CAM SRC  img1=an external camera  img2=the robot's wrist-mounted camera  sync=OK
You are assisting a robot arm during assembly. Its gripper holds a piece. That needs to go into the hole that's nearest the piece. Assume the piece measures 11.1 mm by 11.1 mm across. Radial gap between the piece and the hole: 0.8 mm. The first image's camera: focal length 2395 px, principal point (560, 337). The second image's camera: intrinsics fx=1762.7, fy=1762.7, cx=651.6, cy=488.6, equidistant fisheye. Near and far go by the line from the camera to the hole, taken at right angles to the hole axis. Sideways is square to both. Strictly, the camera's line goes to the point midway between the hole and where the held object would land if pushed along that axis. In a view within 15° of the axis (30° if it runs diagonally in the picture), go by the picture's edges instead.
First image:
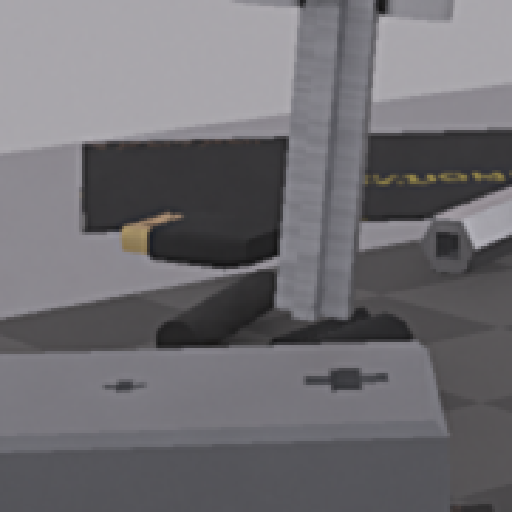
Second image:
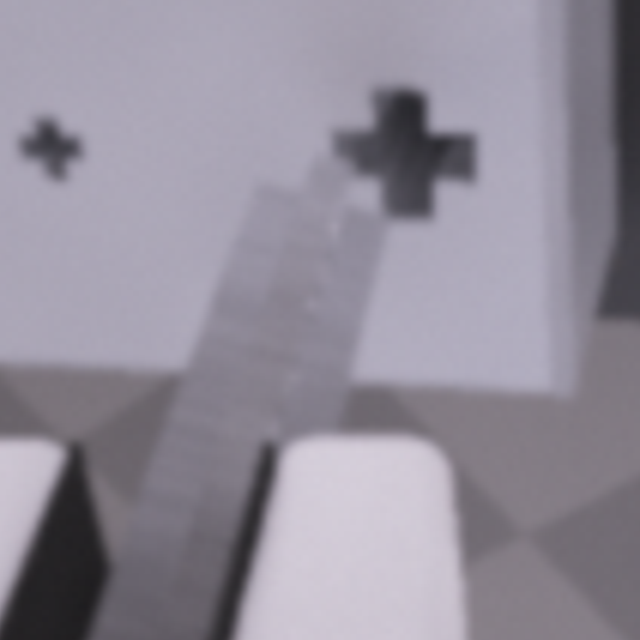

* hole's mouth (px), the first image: (345, 379)
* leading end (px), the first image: (314, 311)
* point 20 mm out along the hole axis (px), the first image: (342, 249)
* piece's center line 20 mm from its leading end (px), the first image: (325, 180)
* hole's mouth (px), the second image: (404, 155)
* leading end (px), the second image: (320, 215)
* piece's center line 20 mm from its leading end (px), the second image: (276, 353)
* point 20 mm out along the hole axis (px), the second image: (344, 277)
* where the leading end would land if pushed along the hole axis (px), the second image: (353, 154)
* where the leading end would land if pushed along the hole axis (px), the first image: (316, 380)
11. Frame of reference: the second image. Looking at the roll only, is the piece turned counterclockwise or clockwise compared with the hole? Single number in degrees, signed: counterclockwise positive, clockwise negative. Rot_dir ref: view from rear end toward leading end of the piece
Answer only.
-18
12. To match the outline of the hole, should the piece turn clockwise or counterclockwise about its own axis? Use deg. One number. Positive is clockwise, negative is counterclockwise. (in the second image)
-18
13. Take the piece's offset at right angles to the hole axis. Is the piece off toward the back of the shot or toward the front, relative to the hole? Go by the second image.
Toward the back
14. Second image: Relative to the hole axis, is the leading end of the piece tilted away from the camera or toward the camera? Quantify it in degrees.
away, 3 degrees
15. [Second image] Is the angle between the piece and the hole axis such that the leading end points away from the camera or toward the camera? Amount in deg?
away, 3 degrees
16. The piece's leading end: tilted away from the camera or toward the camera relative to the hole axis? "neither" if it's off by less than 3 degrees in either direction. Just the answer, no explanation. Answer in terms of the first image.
neither
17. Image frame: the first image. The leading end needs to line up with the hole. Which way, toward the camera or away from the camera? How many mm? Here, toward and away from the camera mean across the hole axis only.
0 mm
